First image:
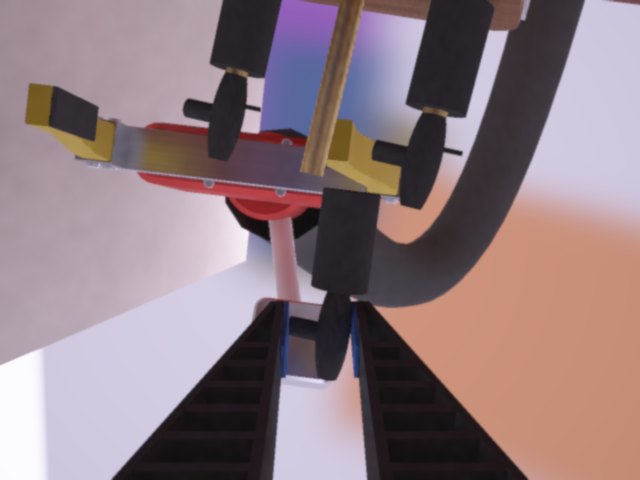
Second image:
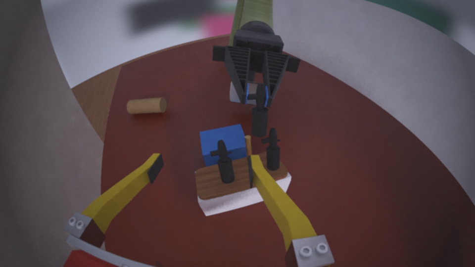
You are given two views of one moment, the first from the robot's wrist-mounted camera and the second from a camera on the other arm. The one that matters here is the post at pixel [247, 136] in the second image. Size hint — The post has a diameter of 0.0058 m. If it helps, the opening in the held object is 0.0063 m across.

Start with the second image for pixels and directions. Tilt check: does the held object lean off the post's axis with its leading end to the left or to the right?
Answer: Left

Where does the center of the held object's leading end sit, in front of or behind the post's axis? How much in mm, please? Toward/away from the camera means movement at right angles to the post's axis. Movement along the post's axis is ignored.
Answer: Behind, 1.4 mm

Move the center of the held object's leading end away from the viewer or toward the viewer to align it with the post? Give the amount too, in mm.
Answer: Toward, 1.4 mm
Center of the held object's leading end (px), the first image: [352, 190]
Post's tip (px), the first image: [311, 174]
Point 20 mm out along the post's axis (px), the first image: [293, 251]
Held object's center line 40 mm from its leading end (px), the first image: [331, 347]
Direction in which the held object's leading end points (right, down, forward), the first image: [0.13, -0.99, -0.10]
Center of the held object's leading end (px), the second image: [258, 133]
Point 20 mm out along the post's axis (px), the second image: [245, 117]
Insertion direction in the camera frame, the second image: [0.12, 0.87, 0.48]
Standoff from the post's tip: 1.6 mm
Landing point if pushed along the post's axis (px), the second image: [259, 135]
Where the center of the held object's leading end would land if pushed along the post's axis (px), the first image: [353, 184]
